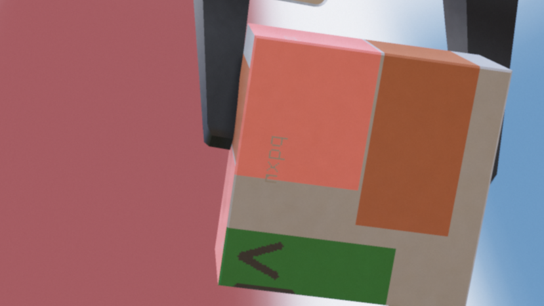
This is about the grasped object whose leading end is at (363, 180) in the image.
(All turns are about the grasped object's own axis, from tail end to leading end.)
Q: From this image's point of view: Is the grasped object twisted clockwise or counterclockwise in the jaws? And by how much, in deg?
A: counterclockwise, 2°
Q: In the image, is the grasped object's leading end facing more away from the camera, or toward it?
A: toward
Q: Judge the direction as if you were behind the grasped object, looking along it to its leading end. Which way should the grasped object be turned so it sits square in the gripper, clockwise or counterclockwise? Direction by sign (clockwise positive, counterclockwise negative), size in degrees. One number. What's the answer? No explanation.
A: -2
